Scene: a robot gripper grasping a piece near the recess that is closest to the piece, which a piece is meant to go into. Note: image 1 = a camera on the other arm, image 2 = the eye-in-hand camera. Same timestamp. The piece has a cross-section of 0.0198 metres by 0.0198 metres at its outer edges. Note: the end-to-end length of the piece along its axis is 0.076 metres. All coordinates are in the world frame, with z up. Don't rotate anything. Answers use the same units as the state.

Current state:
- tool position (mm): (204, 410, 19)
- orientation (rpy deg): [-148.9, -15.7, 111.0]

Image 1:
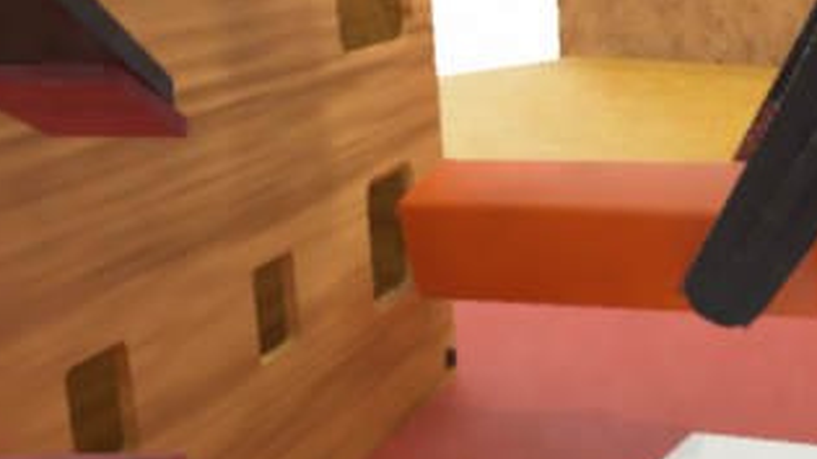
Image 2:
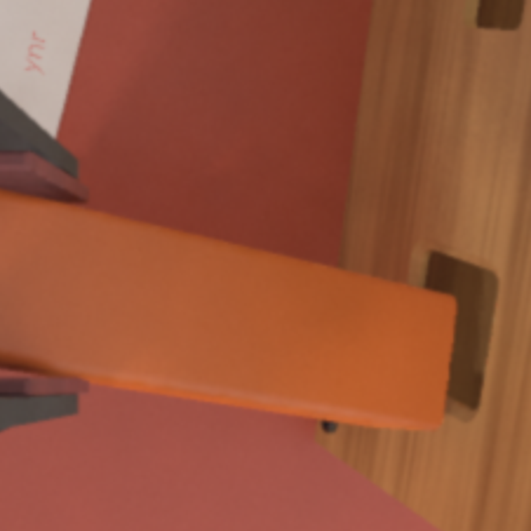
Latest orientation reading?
[-148.9, -15.7, 111.0]
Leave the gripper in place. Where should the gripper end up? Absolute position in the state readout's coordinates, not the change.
(204, 410, 19)
